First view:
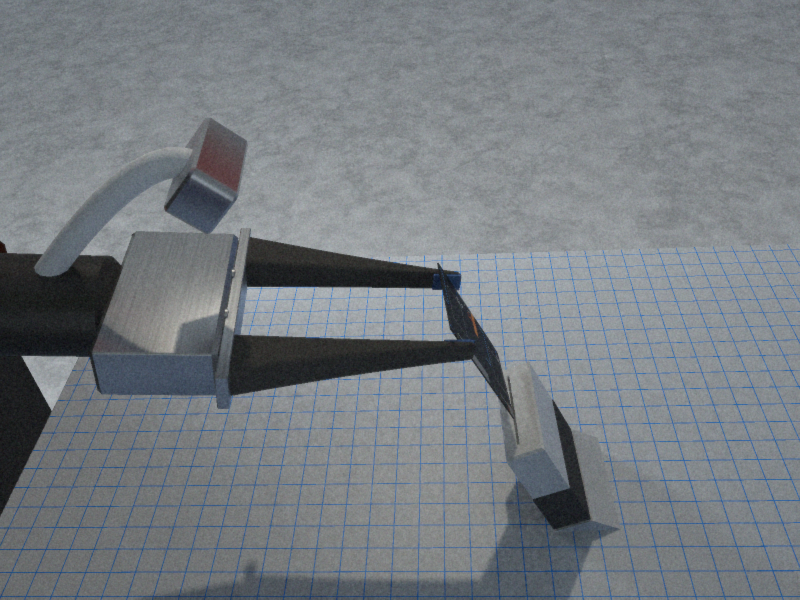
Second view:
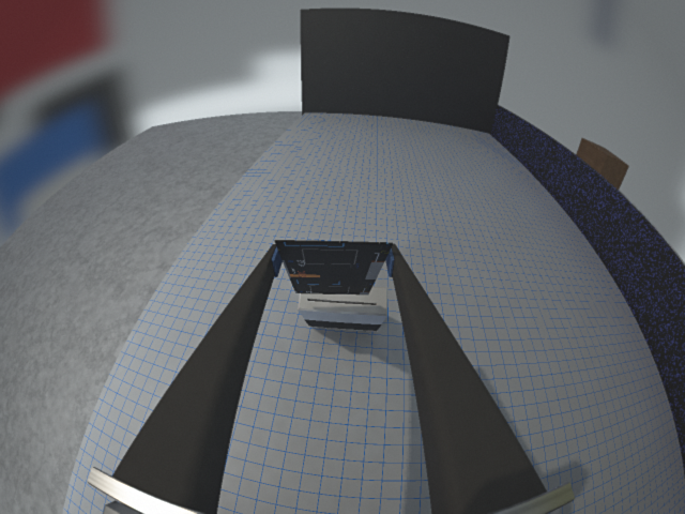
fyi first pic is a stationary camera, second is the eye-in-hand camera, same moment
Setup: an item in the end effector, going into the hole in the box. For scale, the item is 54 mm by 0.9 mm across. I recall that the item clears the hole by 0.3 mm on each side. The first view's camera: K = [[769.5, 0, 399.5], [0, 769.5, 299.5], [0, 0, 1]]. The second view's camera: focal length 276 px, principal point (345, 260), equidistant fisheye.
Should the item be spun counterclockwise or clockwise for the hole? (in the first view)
Clockwise
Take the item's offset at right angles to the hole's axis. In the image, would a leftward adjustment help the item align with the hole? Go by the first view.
Yes
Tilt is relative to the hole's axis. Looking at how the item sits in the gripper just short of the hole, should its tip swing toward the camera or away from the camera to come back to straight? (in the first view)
Its tip should swing 2.9° toward the camera.
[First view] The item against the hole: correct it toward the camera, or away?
toward the camera
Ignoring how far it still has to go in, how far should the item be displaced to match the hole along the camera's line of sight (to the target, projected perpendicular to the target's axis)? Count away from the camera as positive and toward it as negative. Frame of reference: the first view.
-6.2 mm
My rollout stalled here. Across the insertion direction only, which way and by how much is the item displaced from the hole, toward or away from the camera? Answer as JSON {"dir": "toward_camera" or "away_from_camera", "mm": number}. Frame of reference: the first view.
{"dir": "away_from_camera", "mm": 6.2}
